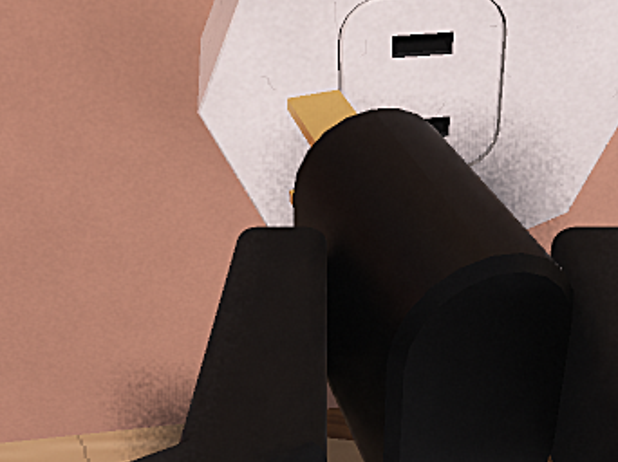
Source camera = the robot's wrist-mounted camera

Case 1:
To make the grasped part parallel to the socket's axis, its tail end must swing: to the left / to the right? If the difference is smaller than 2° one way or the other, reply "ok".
left

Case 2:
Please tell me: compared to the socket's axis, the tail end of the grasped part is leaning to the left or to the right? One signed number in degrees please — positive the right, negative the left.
13

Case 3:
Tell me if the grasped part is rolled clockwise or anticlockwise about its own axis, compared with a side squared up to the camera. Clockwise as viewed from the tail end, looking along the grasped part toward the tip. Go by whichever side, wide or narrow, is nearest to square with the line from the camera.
clockwise

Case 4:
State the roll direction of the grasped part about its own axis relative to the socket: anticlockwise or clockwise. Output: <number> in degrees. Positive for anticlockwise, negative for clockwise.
-1

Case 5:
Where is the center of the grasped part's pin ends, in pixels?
[312, 144]

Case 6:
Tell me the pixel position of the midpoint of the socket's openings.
[421, 87]

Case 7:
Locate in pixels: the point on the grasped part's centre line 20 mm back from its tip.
[376, 244]

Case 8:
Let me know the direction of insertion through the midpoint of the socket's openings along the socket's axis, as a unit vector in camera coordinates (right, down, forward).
[-0.11, -0.43, 0.90]

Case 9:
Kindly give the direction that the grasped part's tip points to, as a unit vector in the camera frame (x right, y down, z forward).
[-0.34, -0.40, 0.85]

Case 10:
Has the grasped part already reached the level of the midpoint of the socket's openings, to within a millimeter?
no

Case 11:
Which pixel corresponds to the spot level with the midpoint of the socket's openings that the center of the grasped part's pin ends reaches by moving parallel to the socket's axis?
[304, 96]

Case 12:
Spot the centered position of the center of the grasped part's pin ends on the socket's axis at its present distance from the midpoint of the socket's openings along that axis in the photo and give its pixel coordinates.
[441, 134]
